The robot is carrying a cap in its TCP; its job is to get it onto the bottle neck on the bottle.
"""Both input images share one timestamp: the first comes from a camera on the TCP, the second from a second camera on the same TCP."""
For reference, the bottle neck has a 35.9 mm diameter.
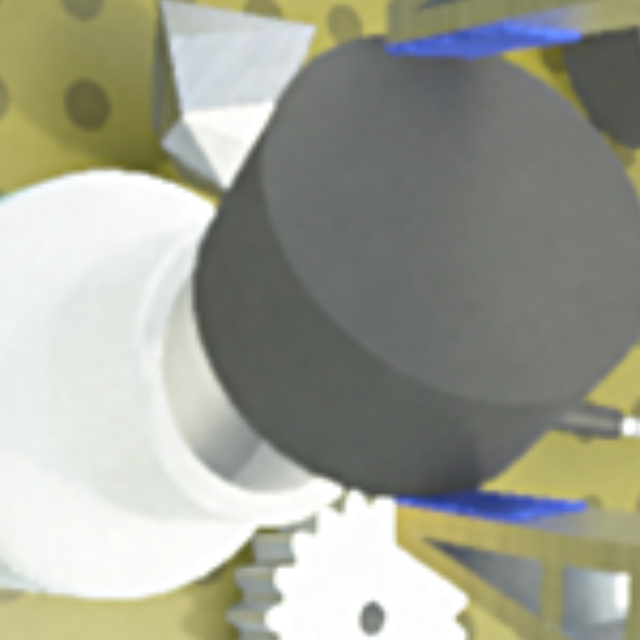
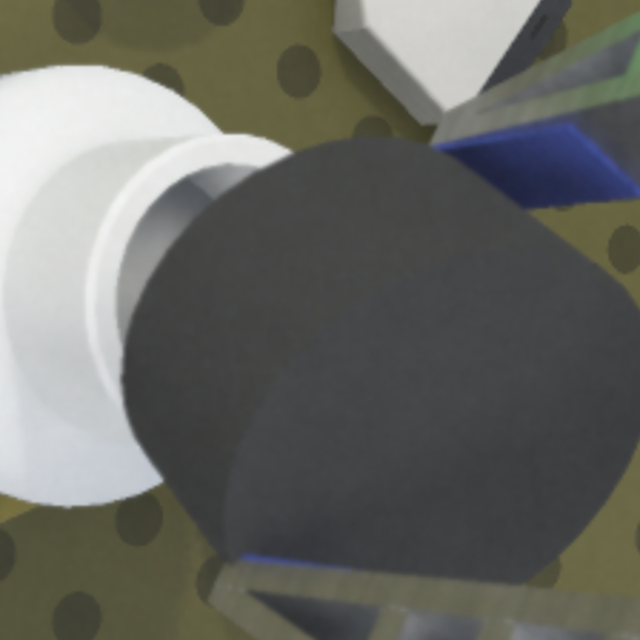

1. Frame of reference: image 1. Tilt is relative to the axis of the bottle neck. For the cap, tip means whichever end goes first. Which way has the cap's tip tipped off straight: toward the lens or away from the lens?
Away from the lens, by 11°.

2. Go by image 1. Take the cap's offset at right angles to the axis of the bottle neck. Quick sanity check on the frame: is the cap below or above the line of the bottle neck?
Above

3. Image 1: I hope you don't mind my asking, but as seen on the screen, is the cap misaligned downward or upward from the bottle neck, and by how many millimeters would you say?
Upward, 3.2 mm

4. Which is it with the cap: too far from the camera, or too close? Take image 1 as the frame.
Too far from the camera, 1.4 mm.

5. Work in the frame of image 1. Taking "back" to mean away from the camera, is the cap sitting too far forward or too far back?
too far back

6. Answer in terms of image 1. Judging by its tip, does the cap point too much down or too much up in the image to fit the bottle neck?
down
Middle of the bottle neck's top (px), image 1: [270, 365]
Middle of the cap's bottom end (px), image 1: [378, 320]
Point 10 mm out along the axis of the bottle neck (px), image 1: [324, 358]
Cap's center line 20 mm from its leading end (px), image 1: [458, 217]
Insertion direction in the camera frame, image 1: [-0.42, 0.17, 0.89]
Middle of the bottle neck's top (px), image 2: [233, 299]
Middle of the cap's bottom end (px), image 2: [316, 329]
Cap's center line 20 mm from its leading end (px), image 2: [430, 444]
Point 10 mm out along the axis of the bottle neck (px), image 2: [290, 304]
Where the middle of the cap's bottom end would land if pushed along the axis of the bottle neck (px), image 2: [210, 318]
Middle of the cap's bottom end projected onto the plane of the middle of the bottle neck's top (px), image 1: [276, 336]

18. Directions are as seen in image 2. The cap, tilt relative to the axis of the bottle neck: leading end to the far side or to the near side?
Far side

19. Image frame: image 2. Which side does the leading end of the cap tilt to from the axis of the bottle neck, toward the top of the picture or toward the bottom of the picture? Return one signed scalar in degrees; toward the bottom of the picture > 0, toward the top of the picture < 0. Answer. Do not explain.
-27

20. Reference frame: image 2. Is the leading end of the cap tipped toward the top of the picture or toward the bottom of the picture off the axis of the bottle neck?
Up

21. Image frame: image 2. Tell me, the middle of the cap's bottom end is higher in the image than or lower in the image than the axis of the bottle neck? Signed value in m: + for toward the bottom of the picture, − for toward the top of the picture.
0.0022

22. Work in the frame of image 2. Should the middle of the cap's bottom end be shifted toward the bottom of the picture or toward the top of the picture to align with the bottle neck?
Up
